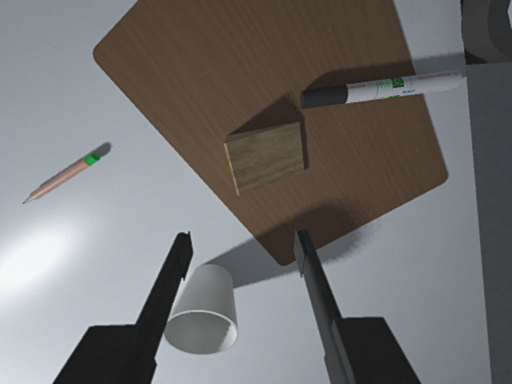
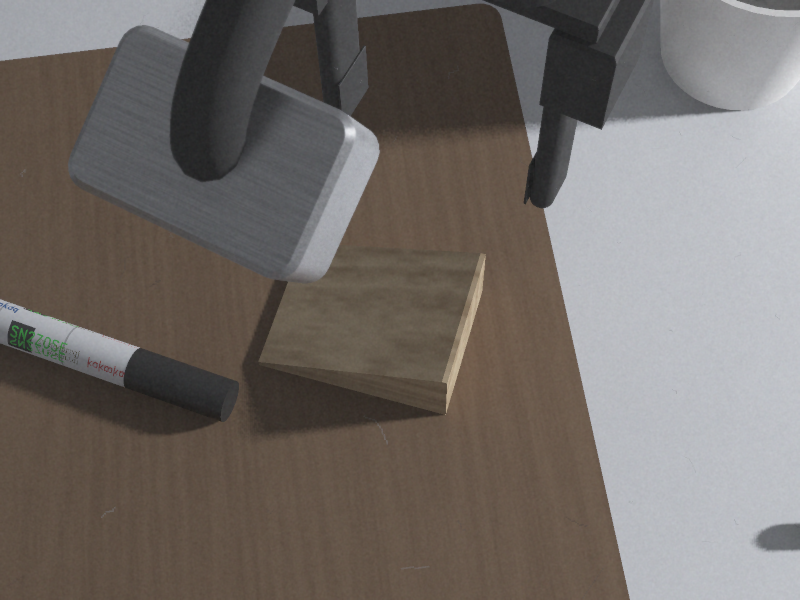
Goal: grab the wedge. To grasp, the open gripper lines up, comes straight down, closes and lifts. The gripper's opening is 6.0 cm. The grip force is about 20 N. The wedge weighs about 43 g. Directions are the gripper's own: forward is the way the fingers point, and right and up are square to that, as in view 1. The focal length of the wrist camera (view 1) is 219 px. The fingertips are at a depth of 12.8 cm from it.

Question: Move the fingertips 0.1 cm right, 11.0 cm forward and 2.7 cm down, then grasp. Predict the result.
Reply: It slips out as the fingers close.

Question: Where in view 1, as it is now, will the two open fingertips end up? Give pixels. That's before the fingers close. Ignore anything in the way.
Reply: [219, 194] and [274, 193]

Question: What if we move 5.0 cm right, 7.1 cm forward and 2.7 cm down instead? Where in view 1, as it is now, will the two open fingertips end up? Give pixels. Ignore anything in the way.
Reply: [267, 214] and [331, 212]

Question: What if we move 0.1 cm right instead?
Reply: [193, 242] and [295, 239]
